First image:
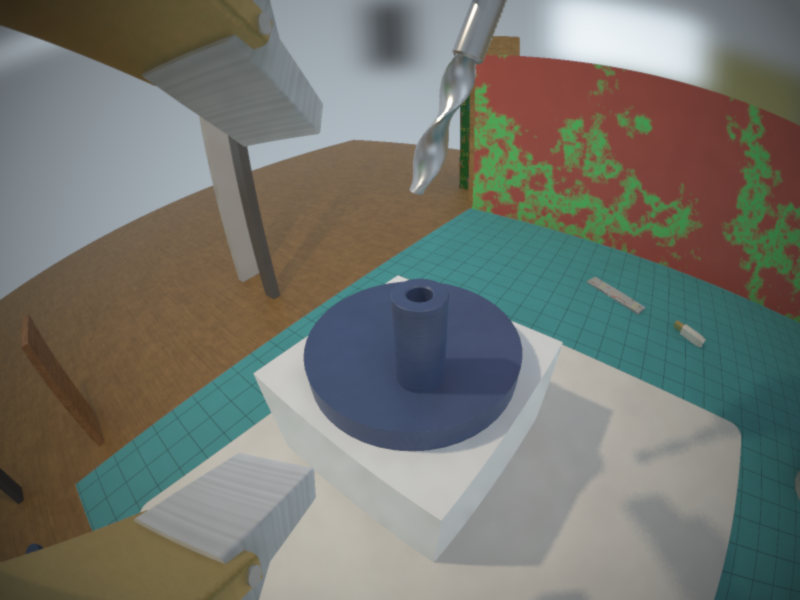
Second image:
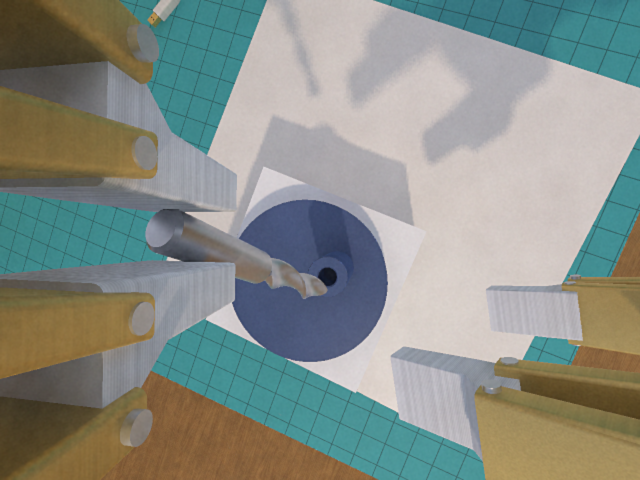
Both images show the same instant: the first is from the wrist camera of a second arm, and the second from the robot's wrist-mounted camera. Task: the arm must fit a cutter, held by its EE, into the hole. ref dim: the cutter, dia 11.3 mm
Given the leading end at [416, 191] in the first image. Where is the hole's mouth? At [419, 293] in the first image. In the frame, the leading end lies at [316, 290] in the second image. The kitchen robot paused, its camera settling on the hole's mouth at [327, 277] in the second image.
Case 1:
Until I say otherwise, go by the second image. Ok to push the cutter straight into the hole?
No. Swing the cutter's tail end 12.3° right and 18.3° down in the image, pivoting on its leading end. Move the cutter 2 mm left. Then guide it straight in.
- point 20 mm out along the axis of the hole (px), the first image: [418, 252]
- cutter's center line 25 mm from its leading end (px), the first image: [440, 127]
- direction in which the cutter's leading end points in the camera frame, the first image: [-0.32, 0.83, 0.46]
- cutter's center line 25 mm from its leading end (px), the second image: [293, 281]
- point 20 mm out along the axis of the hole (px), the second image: [321, 282]
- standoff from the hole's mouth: 46 mm
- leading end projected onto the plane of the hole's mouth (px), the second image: [330, 276]
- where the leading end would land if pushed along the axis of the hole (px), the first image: [418, 296]
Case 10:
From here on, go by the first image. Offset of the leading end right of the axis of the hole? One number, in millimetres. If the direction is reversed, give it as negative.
0
